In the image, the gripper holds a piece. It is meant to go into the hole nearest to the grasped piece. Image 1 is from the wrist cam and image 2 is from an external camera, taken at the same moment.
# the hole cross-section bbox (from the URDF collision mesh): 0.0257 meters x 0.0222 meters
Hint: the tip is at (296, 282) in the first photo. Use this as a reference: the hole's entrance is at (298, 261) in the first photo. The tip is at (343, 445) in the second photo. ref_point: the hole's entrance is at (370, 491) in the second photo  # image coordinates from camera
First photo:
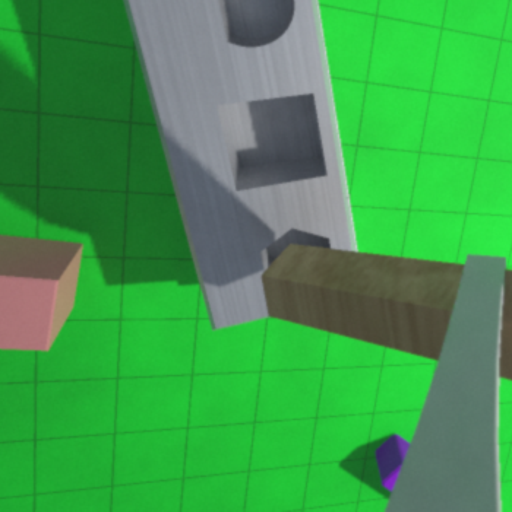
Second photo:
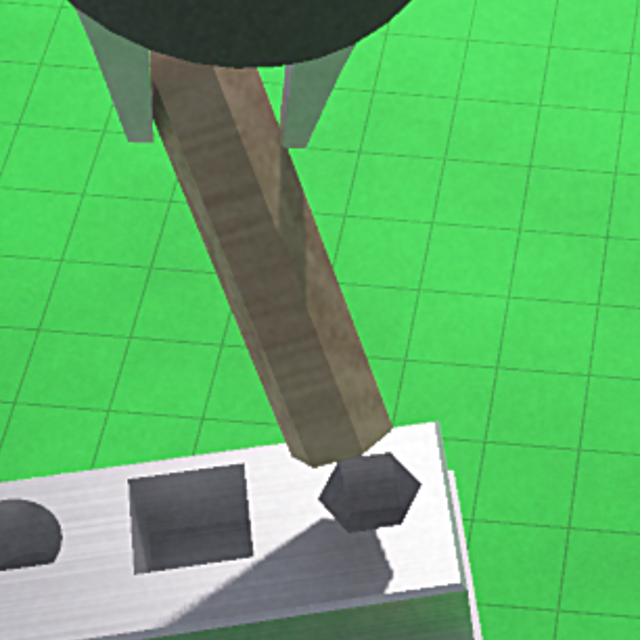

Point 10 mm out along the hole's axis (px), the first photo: (300, 275)
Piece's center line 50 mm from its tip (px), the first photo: (408, 304)
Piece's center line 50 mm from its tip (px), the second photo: (263, 241)
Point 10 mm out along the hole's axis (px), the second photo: (365, 467)
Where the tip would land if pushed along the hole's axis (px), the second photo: (354, 497)
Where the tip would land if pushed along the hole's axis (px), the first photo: (293, 252)
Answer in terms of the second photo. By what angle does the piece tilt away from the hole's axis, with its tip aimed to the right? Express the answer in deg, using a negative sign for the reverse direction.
9
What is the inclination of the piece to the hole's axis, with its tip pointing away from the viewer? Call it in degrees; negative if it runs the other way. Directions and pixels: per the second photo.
-34
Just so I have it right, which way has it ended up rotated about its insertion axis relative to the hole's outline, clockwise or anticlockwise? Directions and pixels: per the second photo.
Clockwise
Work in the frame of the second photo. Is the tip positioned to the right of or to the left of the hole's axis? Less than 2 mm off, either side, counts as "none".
Left
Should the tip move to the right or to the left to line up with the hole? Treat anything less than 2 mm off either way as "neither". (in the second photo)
Right
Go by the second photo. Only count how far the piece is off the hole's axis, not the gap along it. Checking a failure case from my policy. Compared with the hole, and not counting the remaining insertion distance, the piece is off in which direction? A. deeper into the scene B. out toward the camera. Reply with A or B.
B
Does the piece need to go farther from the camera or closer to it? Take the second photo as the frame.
Farther from the camera, by 0.8 mm.
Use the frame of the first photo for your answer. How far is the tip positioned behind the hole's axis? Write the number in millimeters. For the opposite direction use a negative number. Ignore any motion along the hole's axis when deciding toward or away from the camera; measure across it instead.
-3.7
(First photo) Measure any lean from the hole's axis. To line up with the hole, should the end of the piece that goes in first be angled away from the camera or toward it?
toward
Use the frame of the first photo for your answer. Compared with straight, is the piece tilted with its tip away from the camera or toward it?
It's tilted with its tip away from the camera.
